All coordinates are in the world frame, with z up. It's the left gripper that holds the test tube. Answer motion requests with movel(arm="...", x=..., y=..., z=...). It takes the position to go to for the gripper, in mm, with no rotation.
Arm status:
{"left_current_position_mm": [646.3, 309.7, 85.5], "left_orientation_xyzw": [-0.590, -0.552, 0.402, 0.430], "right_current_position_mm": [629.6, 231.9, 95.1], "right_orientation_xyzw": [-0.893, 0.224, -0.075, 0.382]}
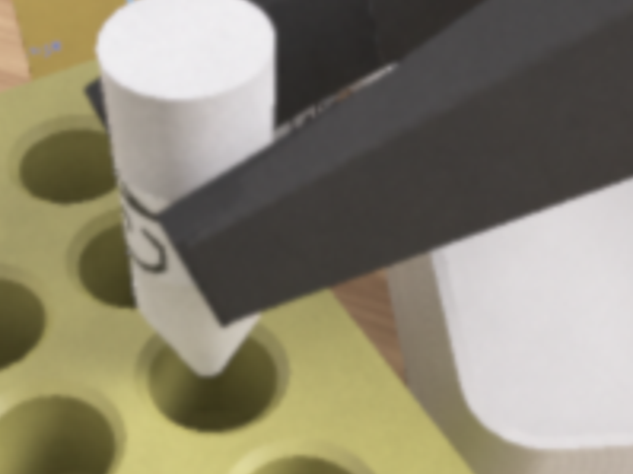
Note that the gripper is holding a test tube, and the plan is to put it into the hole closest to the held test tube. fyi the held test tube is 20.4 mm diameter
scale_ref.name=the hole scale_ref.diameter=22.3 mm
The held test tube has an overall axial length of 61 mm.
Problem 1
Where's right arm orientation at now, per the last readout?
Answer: [-0.893, 0.224, -0.075, 0.382]

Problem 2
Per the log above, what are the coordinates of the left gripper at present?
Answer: [646.3, 309.7, 85.5]

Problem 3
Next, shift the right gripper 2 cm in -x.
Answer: movel(arm="right", x=609.6, y=231.9, z=95.1)
